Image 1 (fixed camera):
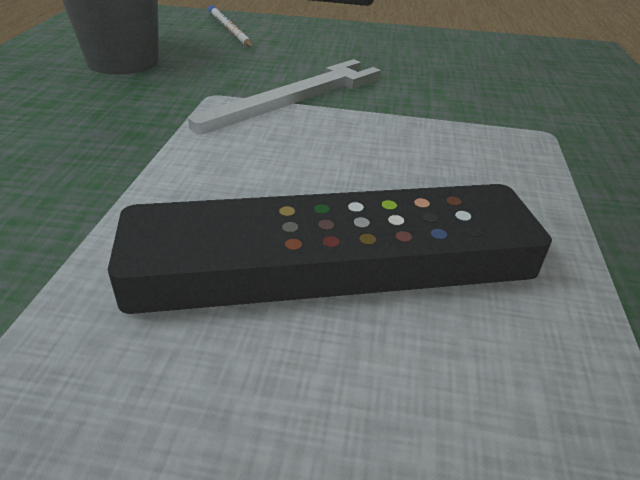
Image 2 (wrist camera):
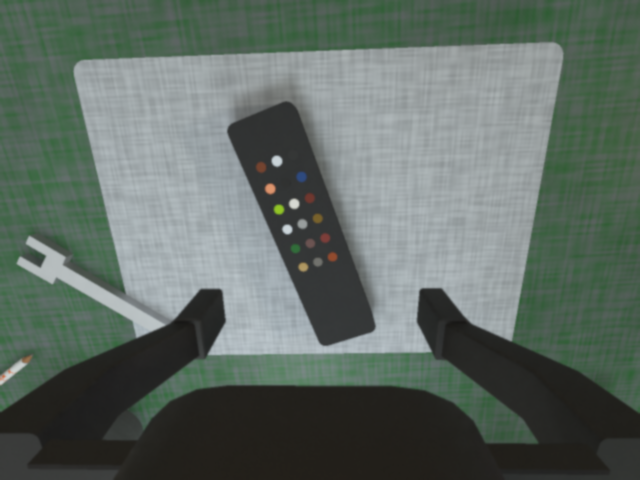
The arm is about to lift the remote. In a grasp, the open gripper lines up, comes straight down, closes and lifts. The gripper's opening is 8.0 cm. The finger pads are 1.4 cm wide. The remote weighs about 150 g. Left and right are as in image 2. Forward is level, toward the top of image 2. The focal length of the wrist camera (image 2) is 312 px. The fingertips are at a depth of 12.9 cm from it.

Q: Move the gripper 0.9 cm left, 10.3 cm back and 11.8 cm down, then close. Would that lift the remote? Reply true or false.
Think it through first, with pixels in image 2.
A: Open fingertips: (267, 342) and (358, 342)
Their height above the table: 0.9 cm
Way in: clear.
The fingers overlap it by 1.1 cm from their tips.
They only catch its edge, so the first finger pushes it aside.
Answer: false

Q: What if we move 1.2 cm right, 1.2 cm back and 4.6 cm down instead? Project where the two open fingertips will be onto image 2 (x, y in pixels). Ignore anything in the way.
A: (273, 285) and (415, 284)

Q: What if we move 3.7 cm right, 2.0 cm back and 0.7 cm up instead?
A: (312, 357) and (508, 357)

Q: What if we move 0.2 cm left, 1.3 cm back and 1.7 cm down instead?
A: (234, 312) and (401, 311)

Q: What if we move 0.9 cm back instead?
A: (226, 323) and (415, 323)
